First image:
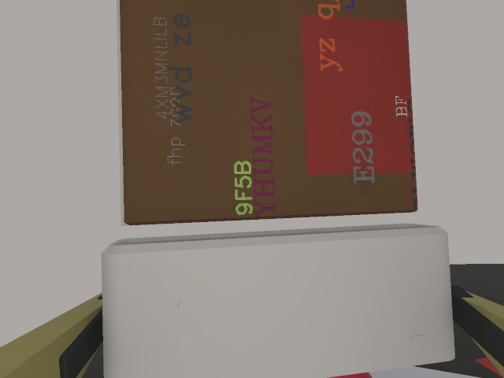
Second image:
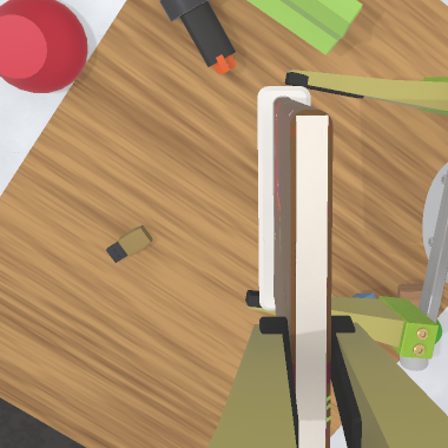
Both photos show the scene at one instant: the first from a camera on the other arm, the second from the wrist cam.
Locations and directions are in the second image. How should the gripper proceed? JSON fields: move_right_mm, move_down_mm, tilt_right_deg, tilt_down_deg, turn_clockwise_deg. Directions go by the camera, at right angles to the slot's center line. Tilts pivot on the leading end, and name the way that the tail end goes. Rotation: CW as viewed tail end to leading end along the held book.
{"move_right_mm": 0.1, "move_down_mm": -0.1, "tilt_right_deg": 0, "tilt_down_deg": 0, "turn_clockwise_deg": 0}
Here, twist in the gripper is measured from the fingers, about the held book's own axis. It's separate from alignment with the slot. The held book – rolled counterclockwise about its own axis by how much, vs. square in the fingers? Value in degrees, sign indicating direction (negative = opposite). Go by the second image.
0
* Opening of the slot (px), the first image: [281, 232]
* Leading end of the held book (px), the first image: [280, 217]
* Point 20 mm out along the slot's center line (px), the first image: [278, 165]
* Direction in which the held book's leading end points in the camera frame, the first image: [0.04, 1.00, -0.04]
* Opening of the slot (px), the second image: [283, 202]
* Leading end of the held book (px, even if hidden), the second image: [283, 205]
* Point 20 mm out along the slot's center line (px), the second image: [285, 213]
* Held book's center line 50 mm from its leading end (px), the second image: [289, 237]
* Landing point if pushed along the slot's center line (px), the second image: [282, 202]
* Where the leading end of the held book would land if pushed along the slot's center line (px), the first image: [280, 232]
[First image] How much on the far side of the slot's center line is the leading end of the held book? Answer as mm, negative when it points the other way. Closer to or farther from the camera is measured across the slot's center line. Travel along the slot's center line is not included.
0.0
